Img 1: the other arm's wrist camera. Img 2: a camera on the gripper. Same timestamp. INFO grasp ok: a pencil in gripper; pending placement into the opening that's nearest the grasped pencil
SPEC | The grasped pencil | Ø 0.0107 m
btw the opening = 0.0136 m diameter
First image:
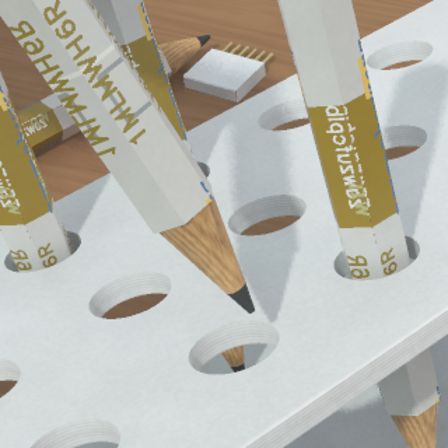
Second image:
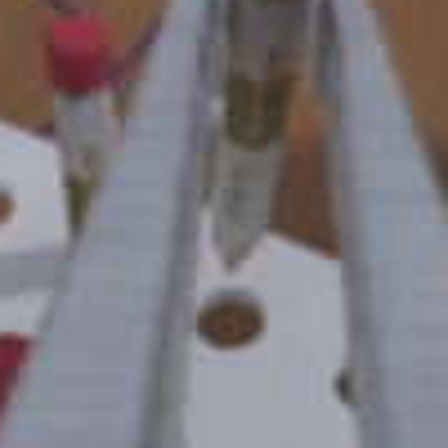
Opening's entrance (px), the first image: [234, 347]
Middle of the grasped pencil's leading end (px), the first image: [251, 311]
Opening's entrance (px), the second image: [229, 317]
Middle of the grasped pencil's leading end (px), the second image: [229, 272]
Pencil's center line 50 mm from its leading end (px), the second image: [251, 130]
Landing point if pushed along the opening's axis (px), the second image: [230, 295]
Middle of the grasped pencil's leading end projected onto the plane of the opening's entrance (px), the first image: [263, 348]
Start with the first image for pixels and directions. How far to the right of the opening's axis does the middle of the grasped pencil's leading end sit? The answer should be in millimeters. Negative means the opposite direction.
4.0
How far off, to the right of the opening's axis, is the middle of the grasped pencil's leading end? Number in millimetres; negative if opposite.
4.0
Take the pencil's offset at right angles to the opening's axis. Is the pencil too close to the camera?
Yes.
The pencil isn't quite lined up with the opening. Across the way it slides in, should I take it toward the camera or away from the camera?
away
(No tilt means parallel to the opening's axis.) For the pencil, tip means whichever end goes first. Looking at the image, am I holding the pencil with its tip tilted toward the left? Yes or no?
No
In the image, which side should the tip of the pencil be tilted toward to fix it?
Left
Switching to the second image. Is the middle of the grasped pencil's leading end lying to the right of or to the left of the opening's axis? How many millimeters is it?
Right, 0.2 mm
